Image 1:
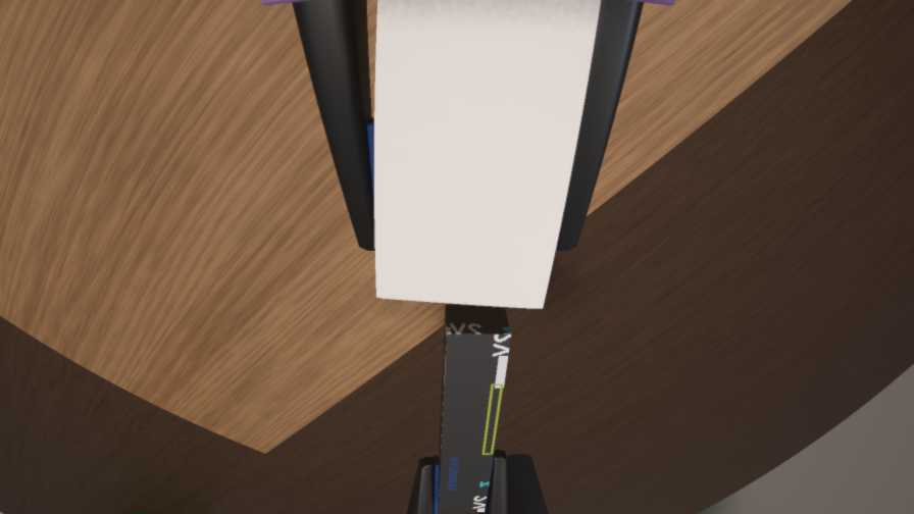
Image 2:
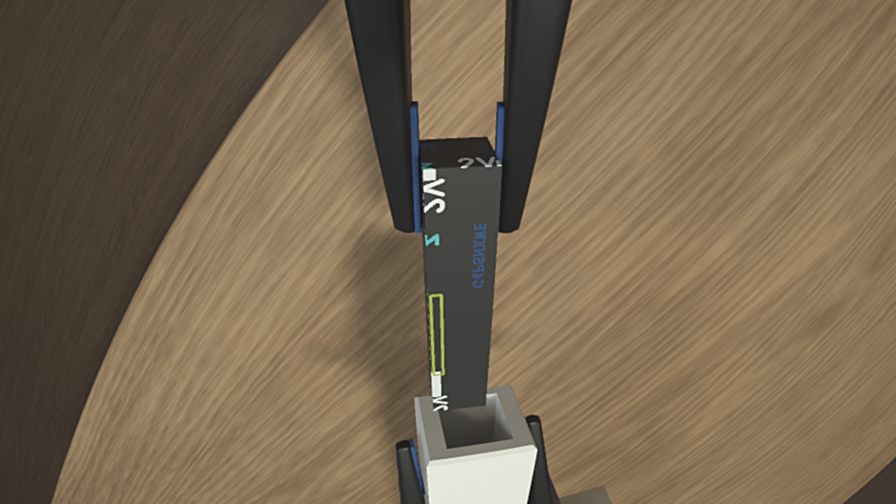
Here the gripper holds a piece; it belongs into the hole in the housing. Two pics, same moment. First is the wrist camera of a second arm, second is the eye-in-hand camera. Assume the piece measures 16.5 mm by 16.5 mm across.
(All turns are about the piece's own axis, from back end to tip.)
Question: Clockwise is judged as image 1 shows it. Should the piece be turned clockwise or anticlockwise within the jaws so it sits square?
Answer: anticlockwise
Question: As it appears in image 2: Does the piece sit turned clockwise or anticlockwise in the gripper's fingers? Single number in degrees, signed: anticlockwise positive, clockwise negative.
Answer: 7.5
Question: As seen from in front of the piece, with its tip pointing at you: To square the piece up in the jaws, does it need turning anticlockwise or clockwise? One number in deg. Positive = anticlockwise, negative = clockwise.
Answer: 7.5
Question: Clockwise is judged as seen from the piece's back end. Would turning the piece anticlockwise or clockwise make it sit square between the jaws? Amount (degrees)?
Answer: clockwise, 7.5°
